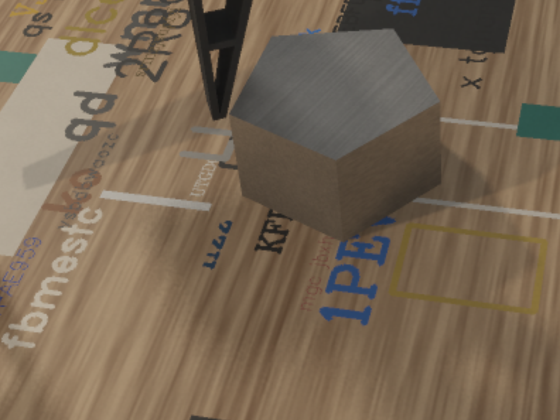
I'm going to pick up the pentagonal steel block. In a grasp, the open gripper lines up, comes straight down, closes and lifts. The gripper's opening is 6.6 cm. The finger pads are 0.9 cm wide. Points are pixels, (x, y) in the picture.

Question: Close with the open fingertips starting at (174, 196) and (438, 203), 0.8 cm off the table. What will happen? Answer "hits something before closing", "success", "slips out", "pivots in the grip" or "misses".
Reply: slips out
